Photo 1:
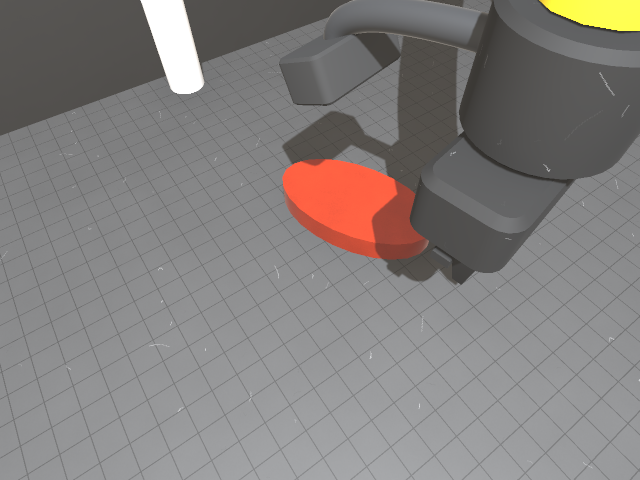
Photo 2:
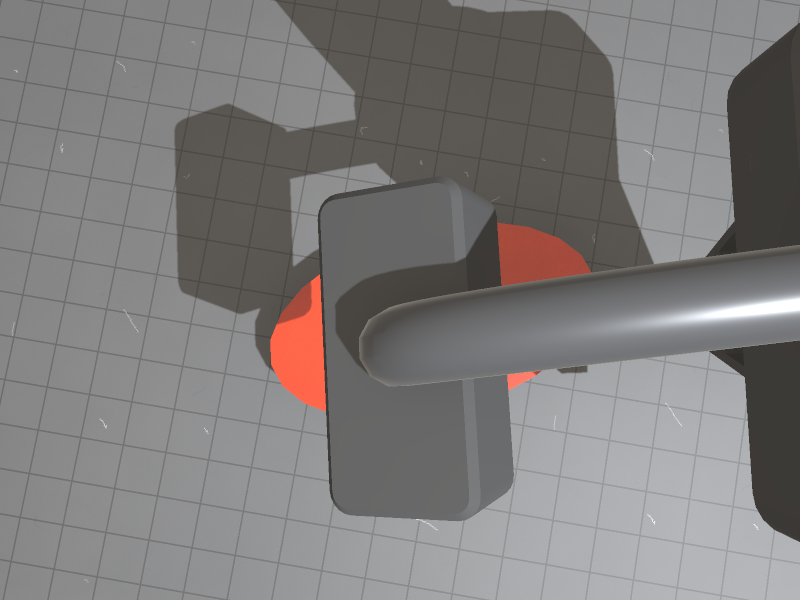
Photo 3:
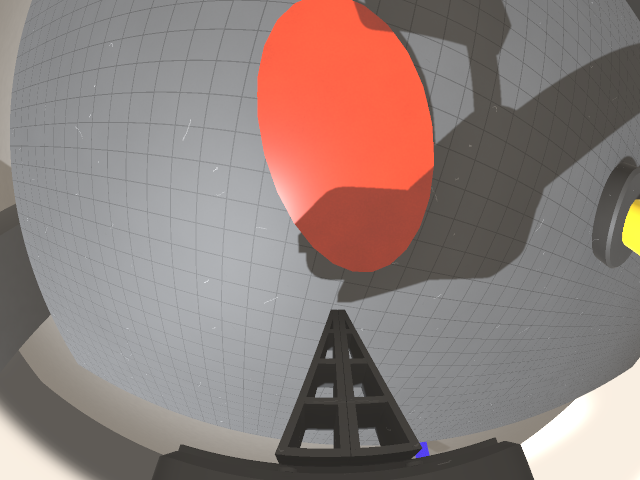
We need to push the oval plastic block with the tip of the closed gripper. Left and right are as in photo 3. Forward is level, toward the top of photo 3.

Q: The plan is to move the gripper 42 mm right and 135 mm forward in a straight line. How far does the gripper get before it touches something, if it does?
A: About 30 mm
